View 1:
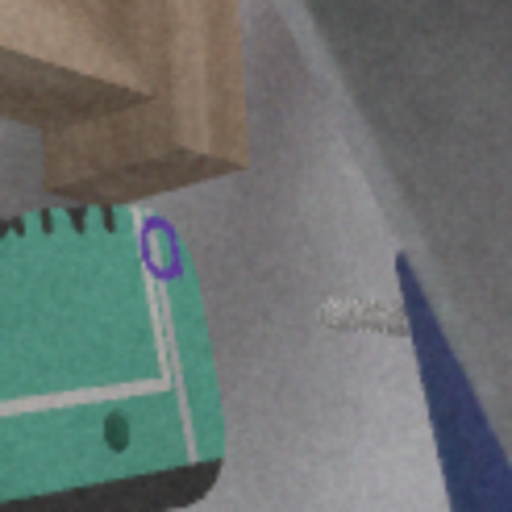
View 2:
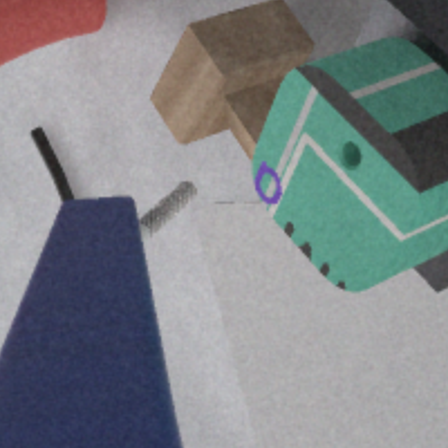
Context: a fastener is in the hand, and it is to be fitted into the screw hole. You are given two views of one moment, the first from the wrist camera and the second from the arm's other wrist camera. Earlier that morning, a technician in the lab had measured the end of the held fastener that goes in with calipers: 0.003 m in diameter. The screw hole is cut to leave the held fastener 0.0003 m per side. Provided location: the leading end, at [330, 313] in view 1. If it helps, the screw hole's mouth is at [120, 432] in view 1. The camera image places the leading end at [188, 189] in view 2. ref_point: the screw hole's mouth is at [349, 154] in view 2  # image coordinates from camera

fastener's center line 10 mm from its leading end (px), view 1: [393, 318]
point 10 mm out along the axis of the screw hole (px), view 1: [200, 417]
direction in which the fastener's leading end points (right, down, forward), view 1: [-0.44, 0.14, 0.89]
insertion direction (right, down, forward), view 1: [-0.72, 0.30, 0.62]
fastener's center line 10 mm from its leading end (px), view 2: [154, 220]
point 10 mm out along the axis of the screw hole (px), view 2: [297, 175]
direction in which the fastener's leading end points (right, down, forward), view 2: [0.52, -0.47, 0.72]
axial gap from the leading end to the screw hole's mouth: 20.4 mm
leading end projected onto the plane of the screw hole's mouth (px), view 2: [295, 148]
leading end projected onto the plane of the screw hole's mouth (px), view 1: [166, 350]

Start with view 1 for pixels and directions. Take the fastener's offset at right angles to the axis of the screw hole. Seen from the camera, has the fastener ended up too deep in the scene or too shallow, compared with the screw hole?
Too deep

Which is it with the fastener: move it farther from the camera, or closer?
Move it closer to the camera, 9.1 mm.

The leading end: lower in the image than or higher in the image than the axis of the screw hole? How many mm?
higher, 6.7 mm

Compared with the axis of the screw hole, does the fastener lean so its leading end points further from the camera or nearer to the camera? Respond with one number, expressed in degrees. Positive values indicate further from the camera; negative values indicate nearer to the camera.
23

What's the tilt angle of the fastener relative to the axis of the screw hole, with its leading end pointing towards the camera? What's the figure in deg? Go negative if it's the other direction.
-23

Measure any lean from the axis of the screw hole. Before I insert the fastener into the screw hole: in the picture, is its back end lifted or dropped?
Dropped

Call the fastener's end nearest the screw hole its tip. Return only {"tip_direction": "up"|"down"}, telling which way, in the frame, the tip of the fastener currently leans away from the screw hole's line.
{"tip_direction": "up"}

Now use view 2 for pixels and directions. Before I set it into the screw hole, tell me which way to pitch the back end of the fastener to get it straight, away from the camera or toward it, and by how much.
Away from the camera by 21°
